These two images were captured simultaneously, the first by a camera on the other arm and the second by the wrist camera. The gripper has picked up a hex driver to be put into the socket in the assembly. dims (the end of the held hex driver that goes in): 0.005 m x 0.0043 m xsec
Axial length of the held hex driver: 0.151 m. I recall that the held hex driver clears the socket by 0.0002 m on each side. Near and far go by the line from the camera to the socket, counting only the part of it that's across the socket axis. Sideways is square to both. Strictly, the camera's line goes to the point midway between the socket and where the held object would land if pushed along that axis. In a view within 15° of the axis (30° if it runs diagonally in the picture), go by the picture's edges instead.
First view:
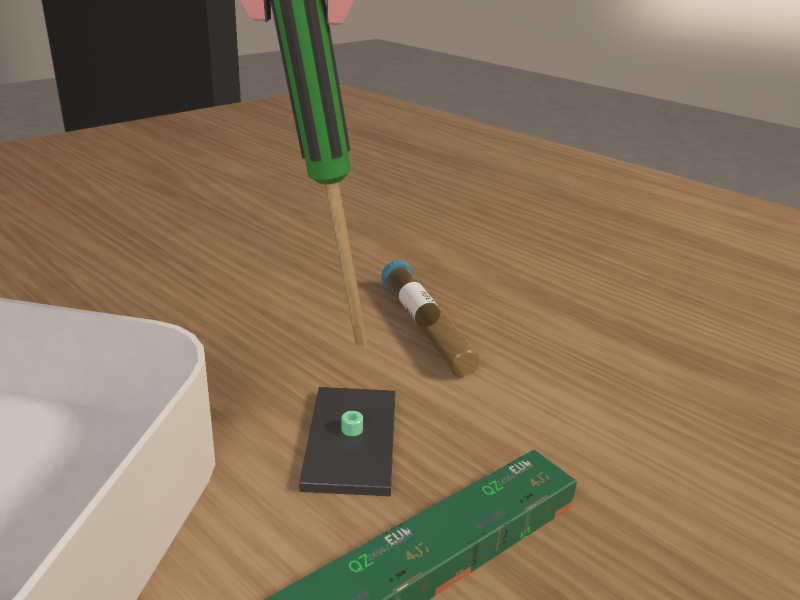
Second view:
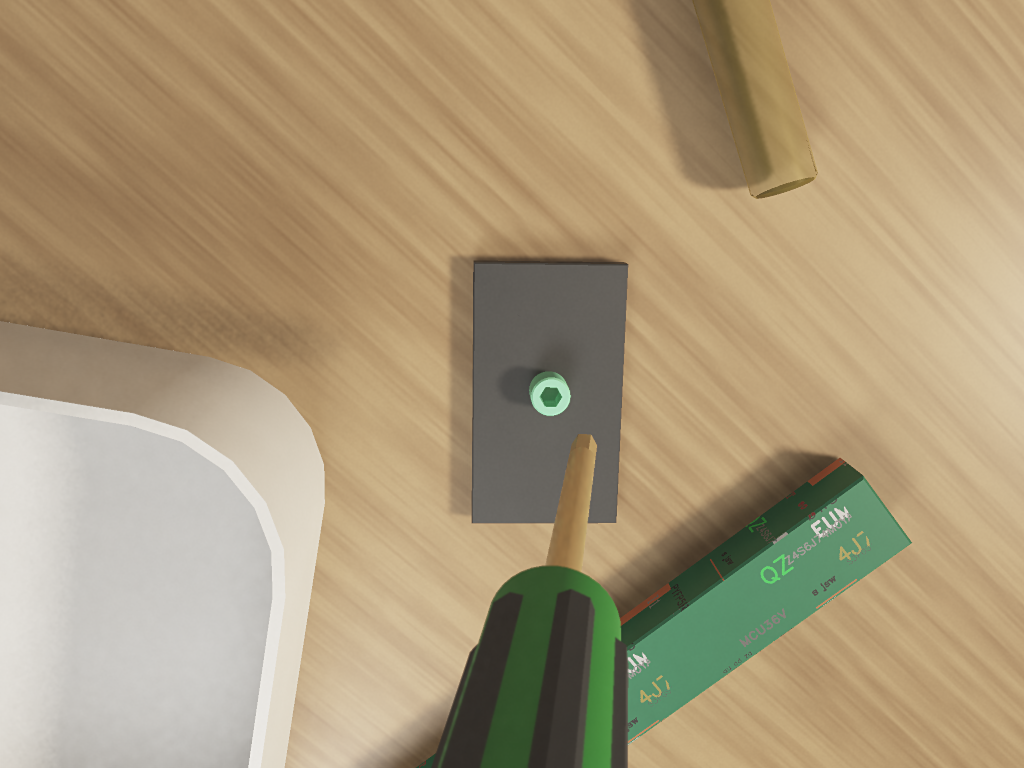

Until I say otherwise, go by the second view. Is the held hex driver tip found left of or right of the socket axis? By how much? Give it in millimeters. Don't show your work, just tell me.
3 mm right
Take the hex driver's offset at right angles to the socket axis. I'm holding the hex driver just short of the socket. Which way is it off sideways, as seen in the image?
Right.
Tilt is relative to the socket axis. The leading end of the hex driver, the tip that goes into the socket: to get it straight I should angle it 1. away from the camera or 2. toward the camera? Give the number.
2
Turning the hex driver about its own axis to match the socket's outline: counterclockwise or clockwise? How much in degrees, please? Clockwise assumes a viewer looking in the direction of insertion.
0°
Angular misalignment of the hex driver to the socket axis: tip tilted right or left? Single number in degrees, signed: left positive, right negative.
-9
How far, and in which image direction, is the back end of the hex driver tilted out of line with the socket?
9° to the left
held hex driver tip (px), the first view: [361, 343]
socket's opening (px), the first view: [352, 416]
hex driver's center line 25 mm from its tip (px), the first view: [351, 290]
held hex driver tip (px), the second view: [584, 444]
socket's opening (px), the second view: [550, 397]
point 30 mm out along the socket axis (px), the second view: [564, 432]
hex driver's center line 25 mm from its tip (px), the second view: [577, 486]
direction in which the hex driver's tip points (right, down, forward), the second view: [0.13, -0.23, 0.97]
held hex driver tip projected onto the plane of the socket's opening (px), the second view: [564, 396]
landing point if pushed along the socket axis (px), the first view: [359, 416]
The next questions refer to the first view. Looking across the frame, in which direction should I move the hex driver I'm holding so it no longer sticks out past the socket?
To the left.
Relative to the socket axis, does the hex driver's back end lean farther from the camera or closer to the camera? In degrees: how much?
1° farther
